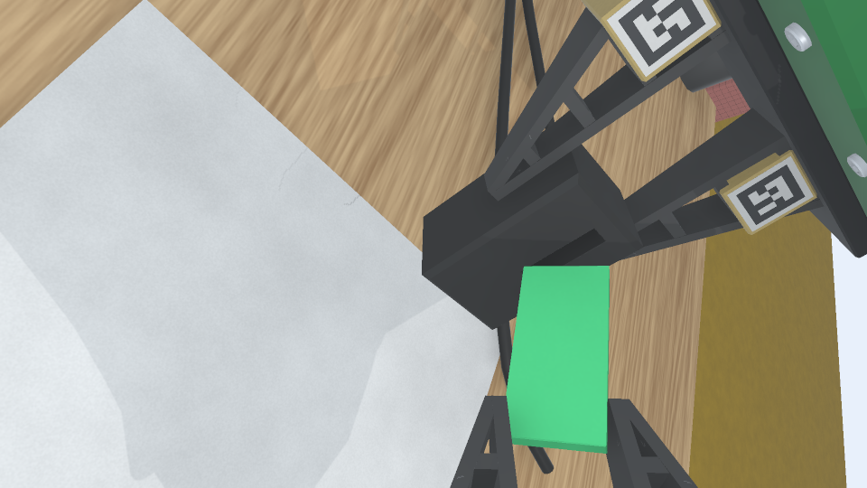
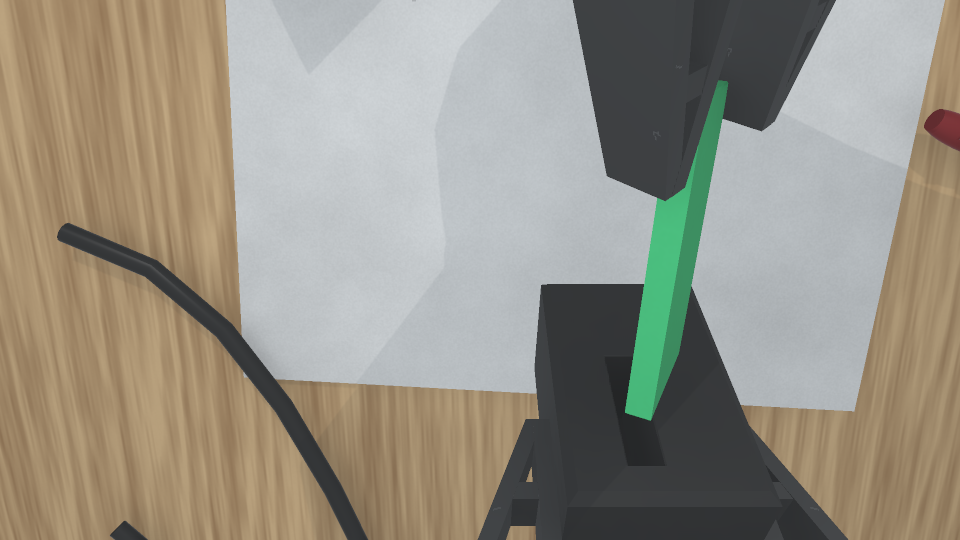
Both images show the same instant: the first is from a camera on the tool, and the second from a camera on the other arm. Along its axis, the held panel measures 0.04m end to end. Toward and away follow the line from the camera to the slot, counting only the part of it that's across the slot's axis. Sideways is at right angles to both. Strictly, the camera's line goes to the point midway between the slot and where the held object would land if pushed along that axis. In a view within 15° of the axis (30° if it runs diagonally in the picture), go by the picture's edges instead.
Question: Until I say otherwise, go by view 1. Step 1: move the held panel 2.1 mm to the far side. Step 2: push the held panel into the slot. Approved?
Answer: No. Swing the held panel's rear end 14° right and 4° to the near side, pivoting on its tip. Roll it 27° counterclockwise, as seen from its rear end. Then make that move, and slide it straight in.
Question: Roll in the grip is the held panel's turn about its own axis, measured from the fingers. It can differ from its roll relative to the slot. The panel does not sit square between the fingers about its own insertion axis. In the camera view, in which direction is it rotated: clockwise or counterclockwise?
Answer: Counterclockwise
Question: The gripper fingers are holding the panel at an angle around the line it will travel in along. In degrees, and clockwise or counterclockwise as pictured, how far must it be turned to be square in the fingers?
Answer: 18 degrees, clockwise
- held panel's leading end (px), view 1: [566, 270]
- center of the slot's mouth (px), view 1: [562, 257]
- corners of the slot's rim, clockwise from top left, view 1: [521, 272], [594, 229], [605, 241], [533, 283]
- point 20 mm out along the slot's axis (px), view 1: [578, 322]
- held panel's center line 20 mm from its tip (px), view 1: [560, 347]
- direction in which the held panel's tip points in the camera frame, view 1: [0.21, -0.75, 0.63]
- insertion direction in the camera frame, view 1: [0.00, -0.66, 0.75]
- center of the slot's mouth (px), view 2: [632, 405]
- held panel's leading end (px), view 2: [653, 381]
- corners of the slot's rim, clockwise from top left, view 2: [604, 355], [636, 355], [665, 464], [628, 464]
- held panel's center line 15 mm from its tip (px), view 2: [670, 286]
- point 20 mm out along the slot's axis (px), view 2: [656, 306]
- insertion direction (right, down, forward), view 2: [0.00, 0.78, 0.63]
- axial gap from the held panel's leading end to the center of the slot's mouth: 6.4 mm
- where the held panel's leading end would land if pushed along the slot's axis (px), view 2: [646, 410]
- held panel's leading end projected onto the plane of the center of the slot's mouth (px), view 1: [561, 251]
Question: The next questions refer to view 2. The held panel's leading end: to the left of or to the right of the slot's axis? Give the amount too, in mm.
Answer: 2.0 mm right
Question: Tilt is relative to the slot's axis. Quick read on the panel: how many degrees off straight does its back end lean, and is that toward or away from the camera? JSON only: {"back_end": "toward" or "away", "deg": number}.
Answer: {"back_end": "away", "deg": 14}
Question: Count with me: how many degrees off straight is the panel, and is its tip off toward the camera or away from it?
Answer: 14 degrees, toward the camera.
